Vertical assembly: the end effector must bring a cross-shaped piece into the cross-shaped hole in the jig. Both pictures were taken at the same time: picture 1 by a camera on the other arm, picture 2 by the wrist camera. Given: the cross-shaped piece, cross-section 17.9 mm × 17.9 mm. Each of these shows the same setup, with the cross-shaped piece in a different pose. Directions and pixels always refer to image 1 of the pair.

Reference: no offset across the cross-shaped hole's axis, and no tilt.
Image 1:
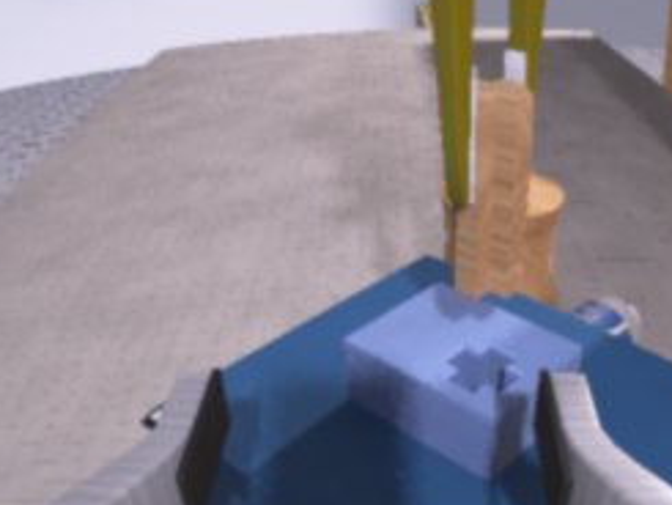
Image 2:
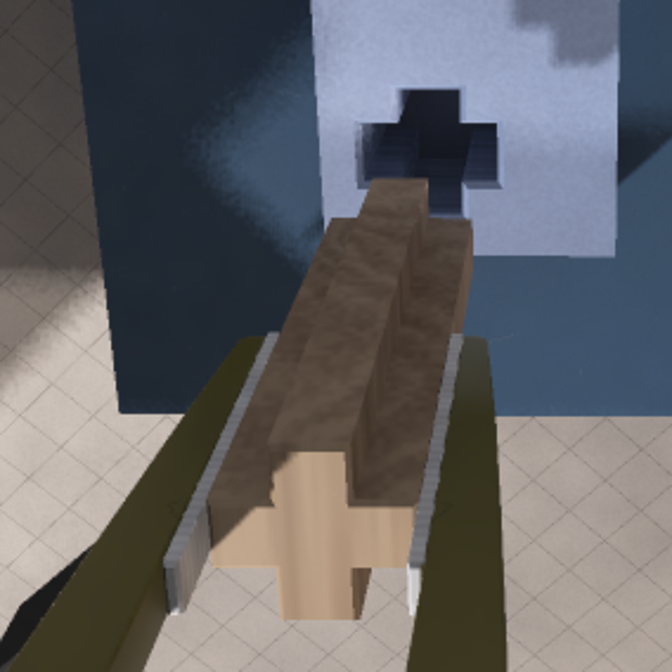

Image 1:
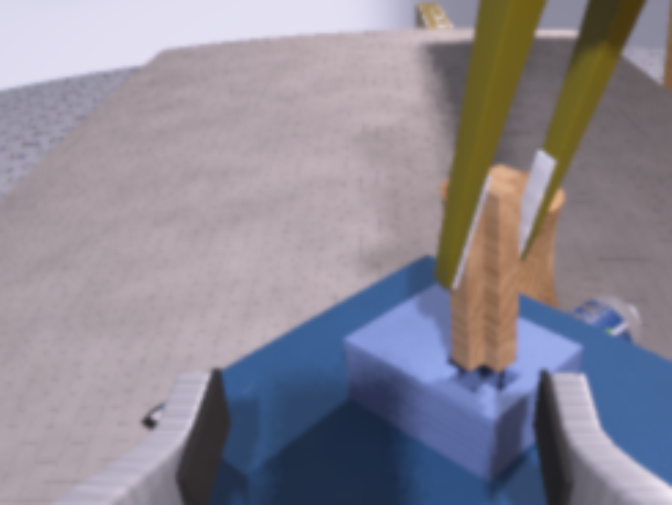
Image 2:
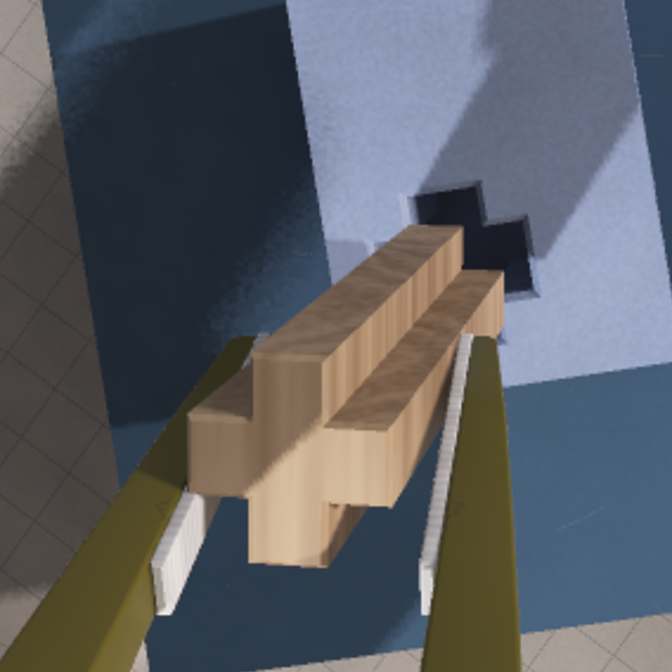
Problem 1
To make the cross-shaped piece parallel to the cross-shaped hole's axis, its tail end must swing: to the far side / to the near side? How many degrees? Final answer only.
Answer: Far side, 3.3 degrees

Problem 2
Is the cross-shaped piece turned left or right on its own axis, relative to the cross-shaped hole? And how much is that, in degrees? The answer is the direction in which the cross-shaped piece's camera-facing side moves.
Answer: Left, 10.0 degrees

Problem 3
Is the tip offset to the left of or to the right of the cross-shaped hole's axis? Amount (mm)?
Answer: Right, 0.5 mm

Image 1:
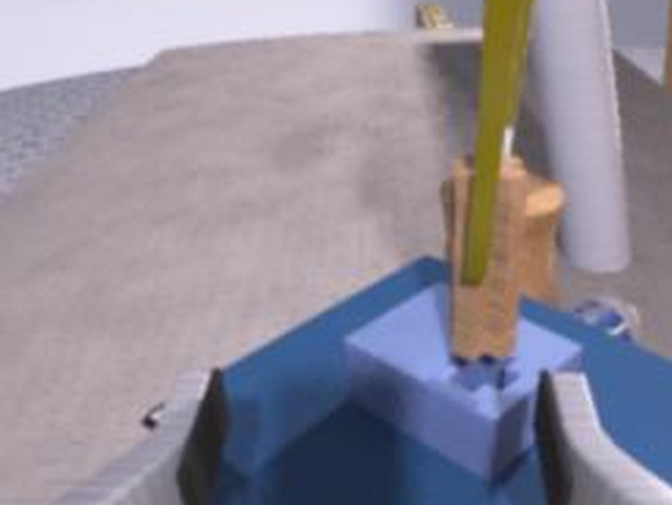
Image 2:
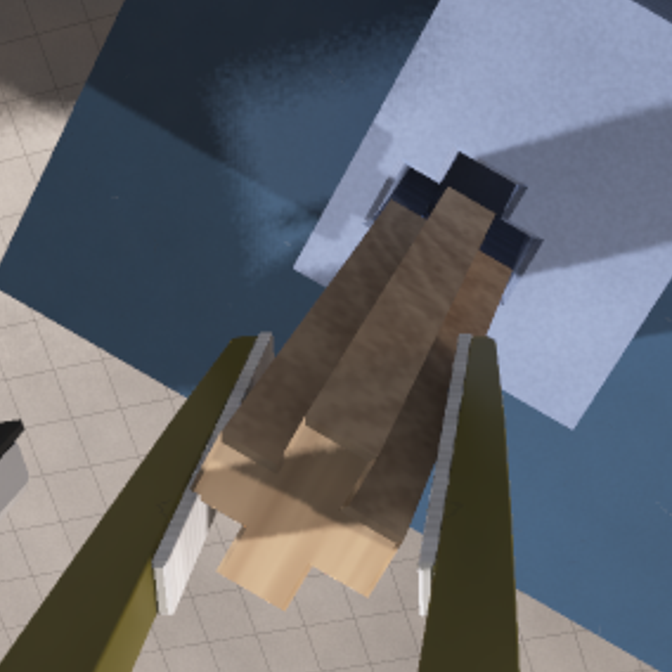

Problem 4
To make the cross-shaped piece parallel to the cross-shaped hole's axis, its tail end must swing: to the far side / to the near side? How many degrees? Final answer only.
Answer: Far side, 0.2 degrees

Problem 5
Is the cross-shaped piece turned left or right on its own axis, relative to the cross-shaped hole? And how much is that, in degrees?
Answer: 0.0 degrees

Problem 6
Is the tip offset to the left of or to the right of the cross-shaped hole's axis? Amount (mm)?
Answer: Left, 0.2 mm

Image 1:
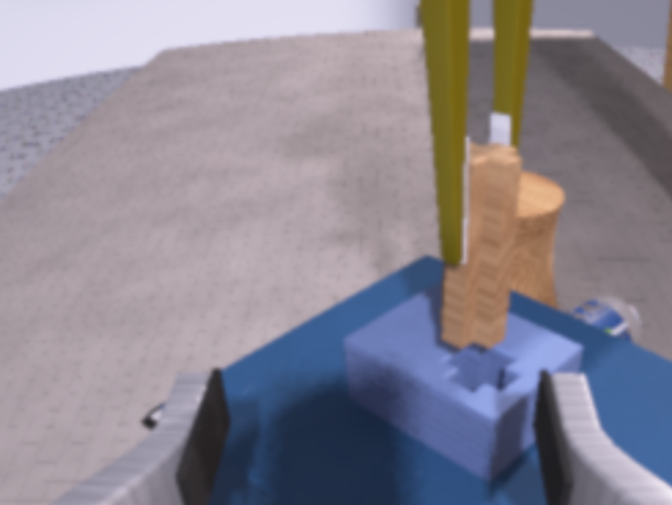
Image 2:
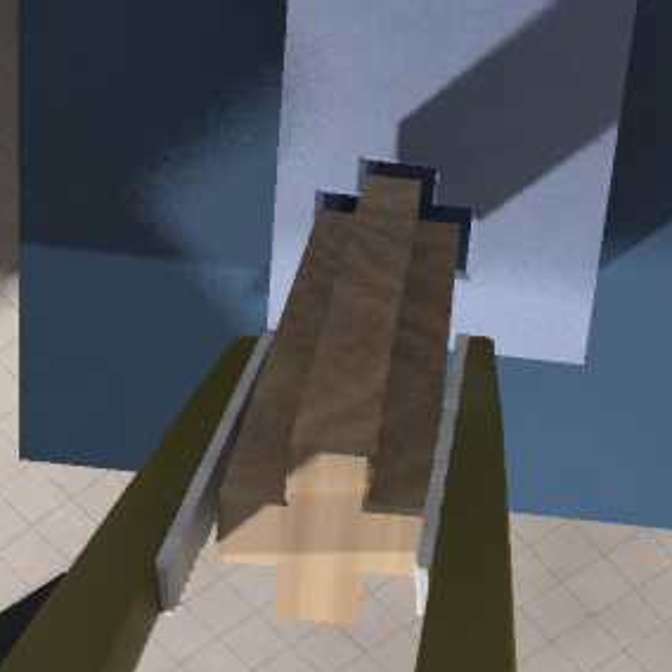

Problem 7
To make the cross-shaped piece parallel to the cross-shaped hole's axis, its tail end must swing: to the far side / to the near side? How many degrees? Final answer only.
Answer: Near side, 2.4 degrees

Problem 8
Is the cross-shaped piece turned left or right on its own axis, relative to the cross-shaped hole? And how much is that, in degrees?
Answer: Left, 0.6 degrees

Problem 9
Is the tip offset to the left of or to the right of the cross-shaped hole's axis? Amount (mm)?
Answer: Left, 3.3 mm
